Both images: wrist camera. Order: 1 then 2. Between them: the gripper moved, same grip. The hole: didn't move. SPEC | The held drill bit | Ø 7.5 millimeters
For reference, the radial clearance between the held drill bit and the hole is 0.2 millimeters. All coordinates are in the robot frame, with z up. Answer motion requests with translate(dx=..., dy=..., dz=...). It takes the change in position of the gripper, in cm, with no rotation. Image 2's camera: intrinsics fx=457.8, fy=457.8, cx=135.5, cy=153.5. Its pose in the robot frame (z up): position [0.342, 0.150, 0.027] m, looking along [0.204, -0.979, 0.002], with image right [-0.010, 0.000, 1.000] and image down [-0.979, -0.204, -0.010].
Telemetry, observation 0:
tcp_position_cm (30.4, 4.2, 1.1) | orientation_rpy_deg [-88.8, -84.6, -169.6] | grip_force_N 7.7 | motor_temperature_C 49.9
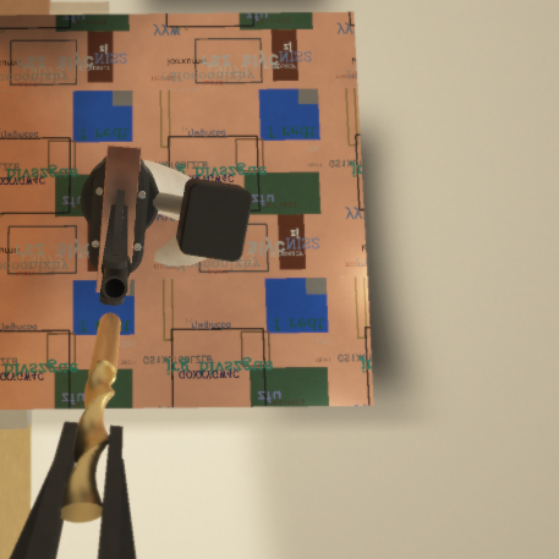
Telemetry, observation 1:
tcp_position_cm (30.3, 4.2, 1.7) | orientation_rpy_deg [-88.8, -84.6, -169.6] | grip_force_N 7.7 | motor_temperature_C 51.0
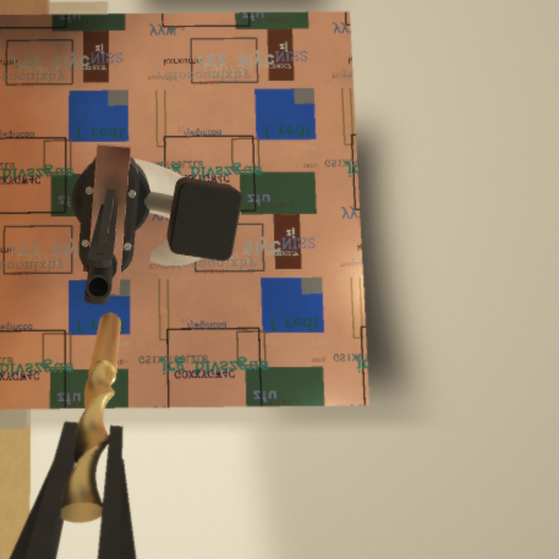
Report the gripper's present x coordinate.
30.3
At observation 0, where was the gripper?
(30.4, 4.2, 1.1)
